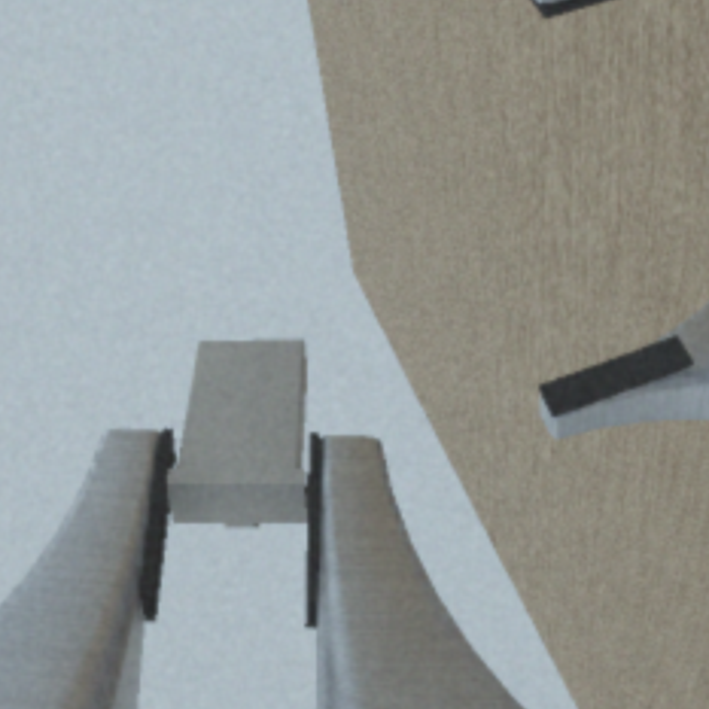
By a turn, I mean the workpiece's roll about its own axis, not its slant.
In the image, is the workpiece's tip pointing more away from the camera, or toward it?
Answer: Away
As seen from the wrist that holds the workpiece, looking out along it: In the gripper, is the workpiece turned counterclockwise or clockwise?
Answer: Counterclockwise
